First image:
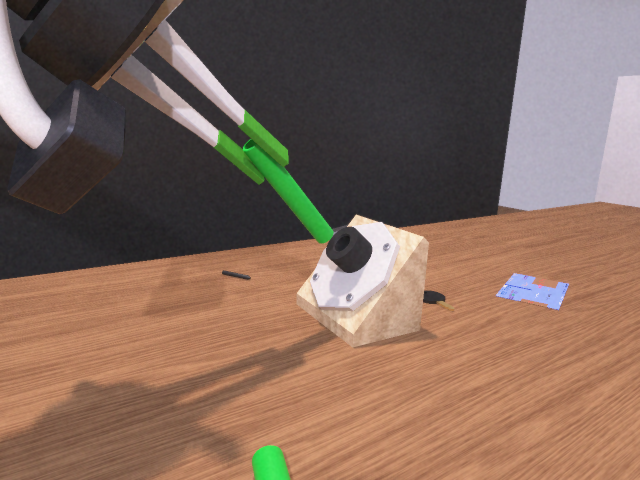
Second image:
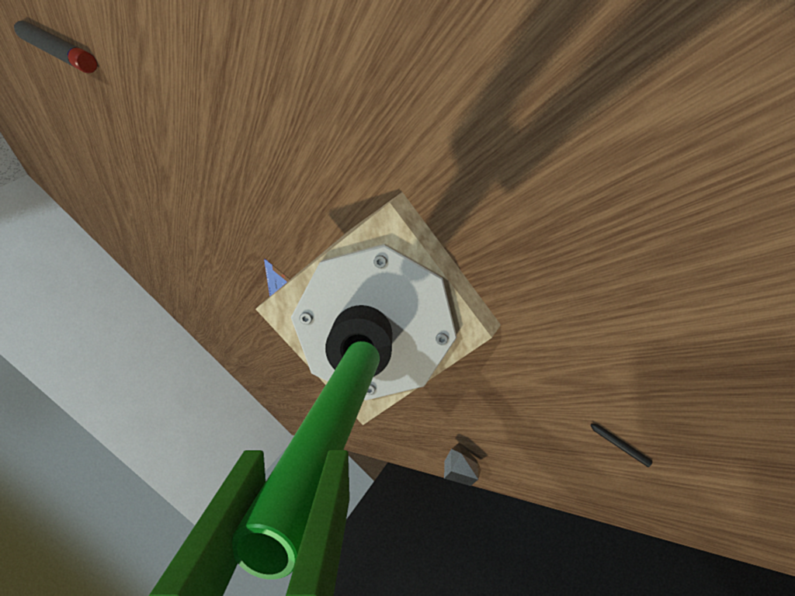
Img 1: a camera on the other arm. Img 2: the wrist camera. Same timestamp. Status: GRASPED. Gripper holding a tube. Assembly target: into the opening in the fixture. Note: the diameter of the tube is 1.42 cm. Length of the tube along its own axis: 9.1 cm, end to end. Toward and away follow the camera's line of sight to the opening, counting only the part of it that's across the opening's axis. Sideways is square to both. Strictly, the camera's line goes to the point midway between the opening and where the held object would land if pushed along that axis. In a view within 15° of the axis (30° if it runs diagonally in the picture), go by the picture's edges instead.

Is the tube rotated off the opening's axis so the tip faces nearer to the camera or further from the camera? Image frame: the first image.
Further
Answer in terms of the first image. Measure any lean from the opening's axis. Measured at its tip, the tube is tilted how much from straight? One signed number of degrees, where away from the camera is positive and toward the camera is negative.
+4°
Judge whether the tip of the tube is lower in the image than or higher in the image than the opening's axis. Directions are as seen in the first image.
Lower
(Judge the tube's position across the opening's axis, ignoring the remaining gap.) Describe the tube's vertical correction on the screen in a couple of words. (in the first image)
Move it up
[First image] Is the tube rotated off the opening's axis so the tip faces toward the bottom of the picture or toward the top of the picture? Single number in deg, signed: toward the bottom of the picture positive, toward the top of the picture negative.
+7
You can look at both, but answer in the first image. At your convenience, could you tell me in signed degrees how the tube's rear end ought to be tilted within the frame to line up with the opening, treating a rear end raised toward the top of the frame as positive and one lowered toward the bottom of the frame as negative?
-7°
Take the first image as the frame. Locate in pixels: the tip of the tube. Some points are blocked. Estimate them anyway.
x=325, y=236
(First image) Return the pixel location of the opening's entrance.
x=341, y=242
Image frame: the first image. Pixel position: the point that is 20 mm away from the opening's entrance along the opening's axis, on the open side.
x=325, y=227
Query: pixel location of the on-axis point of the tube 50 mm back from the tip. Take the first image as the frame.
x=287, y=189
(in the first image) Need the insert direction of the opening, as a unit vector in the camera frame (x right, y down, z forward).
[0.62, 0.57, 0.53]
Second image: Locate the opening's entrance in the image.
x=358, y=349
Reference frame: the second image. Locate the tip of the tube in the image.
x=362, y=357
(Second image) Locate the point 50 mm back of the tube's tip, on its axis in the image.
x=325, y=429
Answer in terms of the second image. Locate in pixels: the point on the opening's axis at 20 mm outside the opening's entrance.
x=354, y=370
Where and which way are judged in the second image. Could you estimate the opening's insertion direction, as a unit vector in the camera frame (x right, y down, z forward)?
[0.00, -0.30, 0.96]
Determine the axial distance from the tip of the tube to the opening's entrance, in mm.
16.1 mm
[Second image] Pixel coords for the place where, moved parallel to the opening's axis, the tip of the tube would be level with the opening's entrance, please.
x=365, y=341
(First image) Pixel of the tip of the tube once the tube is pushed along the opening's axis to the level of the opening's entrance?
x=338, y=248
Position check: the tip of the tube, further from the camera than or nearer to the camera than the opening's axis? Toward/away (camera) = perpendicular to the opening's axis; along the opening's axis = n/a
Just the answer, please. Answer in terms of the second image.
Nearer
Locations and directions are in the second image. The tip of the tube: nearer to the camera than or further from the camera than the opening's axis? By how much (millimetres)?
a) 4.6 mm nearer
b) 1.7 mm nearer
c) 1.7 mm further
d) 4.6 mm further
a
